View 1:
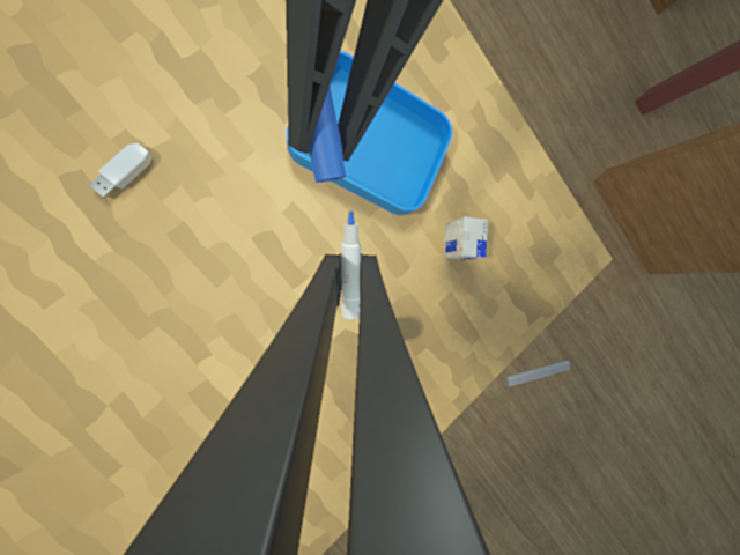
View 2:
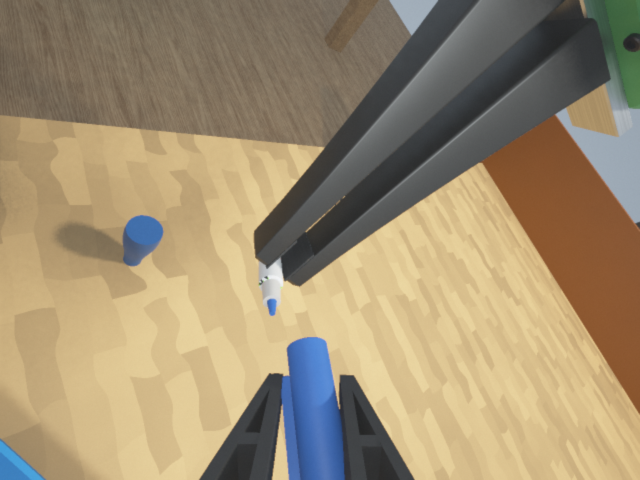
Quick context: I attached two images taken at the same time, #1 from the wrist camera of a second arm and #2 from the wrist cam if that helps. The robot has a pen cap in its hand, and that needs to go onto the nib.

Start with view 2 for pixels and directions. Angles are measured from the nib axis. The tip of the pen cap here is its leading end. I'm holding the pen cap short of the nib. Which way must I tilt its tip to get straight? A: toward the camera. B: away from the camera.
B
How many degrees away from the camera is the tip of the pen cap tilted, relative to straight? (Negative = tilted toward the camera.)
-15°
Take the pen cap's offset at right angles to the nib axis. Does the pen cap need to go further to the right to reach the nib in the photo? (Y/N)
N
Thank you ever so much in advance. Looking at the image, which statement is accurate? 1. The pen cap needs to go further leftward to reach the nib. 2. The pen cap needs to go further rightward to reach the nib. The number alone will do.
1
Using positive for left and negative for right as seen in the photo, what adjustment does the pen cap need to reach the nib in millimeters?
+8.9 mm
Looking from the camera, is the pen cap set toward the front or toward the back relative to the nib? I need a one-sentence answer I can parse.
It is set toward the back.
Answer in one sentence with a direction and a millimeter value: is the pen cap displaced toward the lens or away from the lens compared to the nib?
It is displaced 1.2 mm away from the lens.
